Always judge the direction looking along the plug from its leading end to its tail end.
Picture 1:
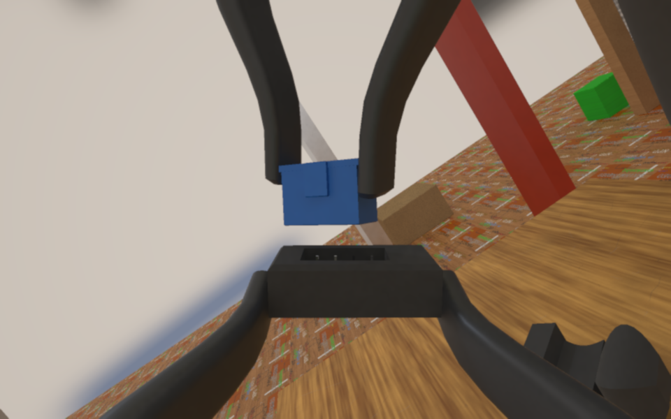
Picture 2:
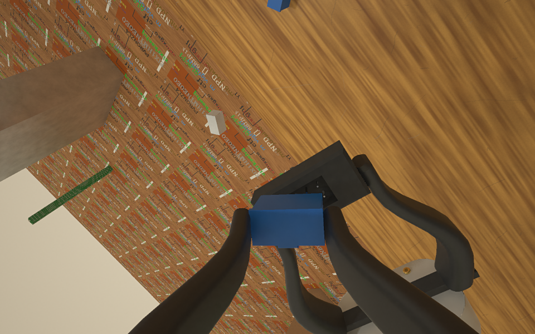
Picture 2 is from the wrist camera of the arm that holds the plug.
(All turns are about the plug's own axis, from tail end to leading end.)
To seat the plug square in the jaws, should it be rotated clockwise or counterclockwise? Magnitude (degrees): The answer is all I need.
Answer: Counterclockwise, 4°

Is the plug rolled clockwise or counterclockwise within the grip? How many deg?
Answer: Clockwise, 4°
